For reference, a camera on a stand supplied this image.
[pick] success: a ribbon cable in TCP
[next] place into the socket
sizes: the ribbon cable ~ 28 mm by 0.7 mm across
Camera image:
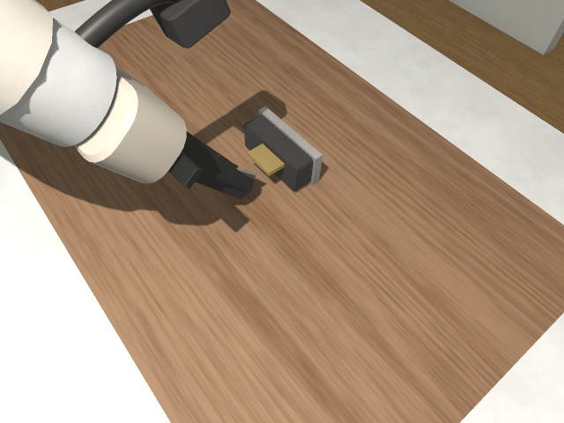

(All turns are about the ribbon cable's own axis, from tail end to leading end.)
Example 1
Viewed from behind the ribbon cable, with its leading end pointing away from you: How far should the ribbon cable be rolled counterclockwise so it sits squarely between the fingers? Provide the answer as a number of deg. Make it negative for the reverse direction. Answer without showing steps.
-24
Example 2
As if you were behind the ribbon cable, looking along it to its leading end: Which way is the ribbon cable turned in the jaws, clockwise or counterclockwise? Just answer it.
counterclockwise
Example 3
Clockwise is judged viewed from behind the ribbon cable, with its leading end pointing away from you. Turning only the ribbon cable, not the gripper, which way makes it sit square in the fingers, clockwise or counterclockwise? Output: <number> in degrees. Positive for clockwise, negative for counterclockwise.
+24
